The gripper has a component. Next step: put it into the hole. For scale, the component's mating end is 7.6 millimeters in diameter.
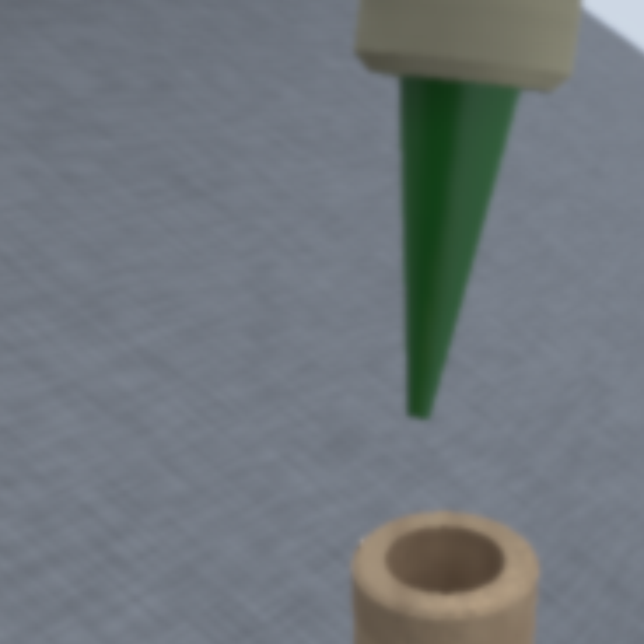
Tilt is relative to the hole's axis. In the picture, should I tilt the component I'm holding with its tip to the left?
No
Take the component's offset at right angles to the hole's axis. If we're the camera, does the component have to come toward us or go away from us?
toward us
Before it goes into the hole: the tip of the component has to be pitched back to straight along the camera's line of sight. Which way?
Away from the lens
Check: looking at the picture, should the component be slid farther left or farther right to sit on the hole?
Farther right
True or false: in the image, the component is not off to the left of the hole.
False
